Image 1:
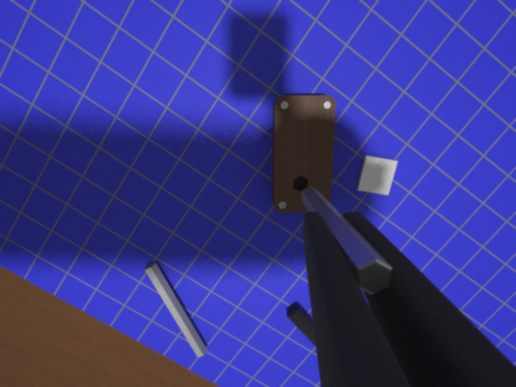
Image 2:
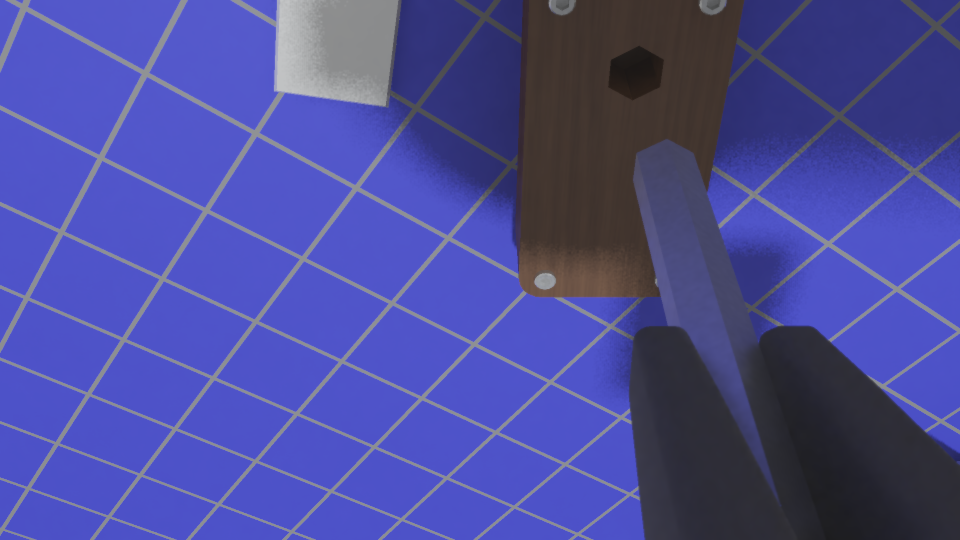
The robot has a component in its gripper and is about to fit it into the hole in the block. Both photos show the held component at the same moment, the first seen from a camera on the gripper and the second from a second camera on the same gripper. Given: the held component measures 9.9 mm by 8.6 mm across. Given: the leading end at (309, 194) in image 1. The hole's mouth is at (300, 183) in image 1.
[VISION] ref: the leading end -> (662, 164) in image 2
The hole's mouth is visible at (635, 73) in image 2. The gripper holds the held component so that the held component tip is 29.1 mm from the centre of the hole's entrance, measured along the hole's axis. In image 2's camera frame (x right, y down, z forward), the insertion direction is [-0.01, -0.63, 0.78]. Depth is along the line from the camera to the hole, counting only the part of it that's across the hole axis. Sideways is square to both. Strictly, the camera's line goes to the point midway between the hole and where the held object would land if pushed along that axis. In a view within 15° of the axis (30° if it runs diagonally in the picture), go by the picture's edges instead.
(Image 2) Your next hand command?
It's lined up and straight, so push it straight in.

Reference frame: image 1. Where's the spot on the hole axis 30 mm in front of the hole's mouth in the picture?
(309, 195)

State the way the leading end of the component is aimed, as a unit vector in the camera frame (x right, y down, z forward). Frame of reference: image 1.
[-0.01, -0.23, 0.97]

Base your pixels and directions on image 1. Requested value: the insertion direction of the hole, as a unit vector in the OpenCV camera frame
[-0.01, -0.23, 0.97]

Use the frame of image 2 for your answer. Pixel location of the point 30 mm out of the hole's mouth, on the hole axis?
(663, 167)

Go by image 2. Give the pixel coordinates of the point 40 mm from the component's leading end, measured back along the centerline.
(715, 348)

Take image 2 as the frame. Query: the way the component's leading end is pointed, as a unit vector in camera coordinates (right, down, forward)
[0.00, -0.63, 0.78]

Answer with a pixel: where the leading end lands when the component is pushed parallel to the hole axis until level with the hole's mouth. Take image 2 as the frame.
(635, 74)

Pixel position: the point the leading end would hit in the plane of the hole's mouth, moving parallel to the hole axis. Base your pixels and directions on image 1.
(300, 183)

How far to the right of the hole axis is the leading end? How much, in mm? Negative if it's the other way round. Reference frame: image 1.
0

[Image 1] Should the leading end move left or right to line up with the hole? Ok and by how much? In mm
0 mm
